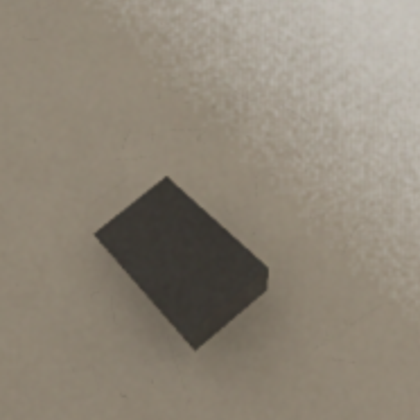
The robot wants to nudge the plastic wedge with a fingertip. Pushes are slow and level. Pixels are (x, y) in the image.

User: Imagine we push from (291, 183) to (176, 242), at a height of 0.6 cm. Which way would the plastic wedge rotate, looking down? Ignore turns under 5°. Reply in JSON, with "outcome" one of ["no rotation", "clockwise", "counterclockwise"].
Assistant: {"outcome": "counterclockwise"}
